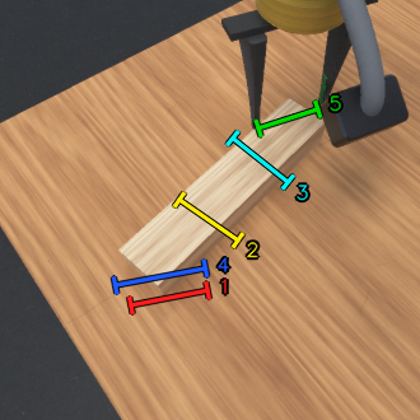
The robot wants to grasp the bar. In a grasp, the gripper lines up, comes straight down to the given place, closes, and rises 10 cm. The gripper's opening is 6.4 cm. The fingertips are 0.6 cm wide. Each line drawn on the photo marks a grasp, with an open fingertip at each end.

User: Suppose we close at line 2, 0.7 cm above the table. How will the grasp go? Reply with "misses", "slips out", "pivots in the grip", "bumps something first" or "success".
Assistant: success
